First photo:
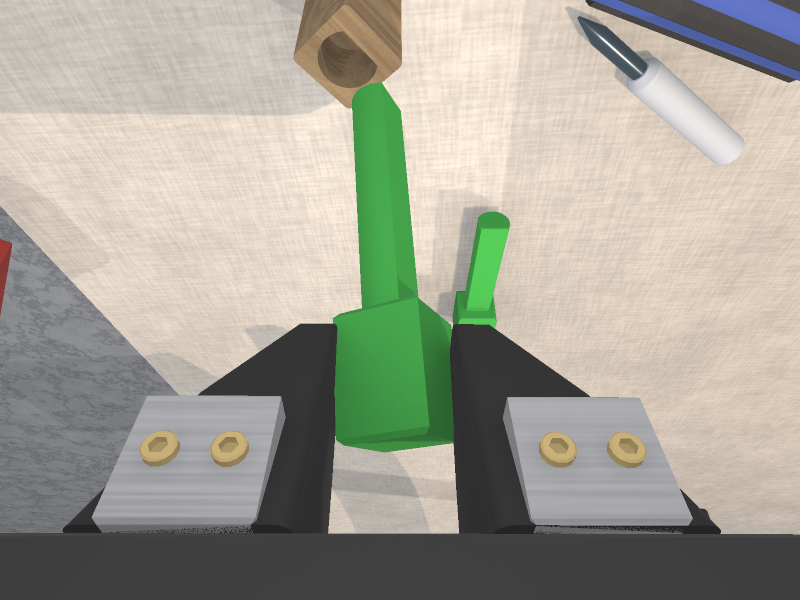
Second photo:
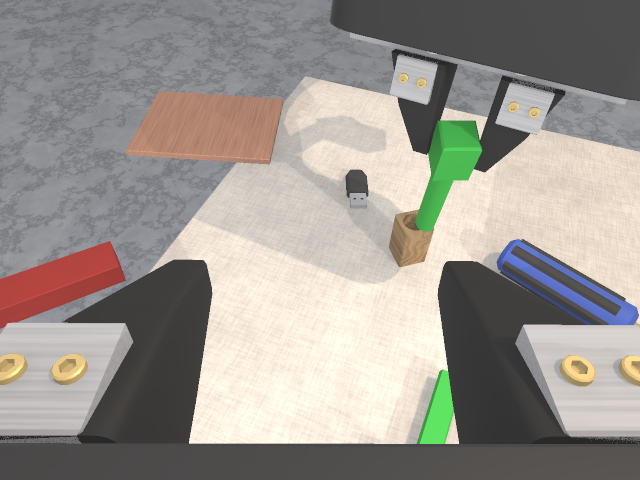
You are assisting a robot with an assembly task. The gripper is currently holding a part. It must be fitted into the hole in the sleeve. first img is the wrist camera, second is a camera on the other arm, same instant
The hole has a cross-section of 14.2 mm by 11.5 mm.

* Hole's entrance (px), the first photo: (347, 60)
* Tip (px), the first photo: (378, 101)
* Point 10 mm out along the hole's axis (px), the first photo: (345, 85)
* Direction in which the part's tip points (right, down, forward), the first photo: [-0.07, -0.92, 0.39]
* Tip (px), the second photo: (425, 222)
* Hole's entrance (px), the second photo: (414, 222)
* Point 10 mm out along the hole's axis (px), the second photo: (417, 210)
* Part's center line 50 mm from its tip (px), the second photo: (445, 172)
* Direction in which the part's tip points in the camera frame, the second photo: [-0.01, 0.47, 0.88]
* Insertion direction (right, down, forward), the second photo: [-0.04, 0.66, 0.75]
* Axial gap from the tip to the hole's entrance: 8 mm
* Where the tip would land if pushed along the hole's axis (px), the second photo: (423, 231)
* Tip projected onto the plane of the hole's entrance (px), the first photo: (378, 82)
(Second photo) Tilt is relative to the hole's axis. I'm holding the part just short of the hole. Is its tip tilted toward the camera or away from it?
Away from the camera.
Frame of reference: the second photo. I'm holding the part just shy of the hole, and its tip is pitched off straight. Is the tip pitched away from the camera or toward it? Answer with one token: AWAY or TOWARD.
AWAY
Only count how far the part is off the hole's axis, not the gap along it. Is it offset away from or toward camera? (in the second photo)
Toward
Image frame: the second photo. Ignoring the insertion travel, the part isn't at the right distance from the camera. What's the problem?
It's too close to the camera.
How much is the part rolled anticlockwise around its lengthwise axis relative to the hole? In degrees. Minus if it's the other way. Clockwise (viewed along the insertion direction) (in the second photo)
-16
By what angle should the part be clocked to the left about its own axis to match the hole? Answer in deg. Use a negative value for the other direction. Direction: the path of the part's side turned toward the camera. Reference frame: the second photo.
-16
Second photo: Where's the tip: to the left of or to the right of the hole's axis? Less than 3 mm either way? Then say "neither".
Right
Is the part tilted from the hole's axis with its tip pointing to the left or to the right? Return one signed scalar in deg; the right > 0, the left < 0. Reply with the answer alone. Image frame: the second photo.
-3
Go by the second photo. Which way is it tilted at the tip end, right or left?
left
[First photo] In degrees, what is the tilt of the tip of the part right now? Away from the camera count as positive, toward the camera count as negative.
-12°
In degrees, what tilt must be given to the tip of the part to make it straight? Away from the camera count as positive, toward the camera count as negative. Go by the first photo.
+12°
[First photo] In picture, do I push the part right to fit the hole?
No
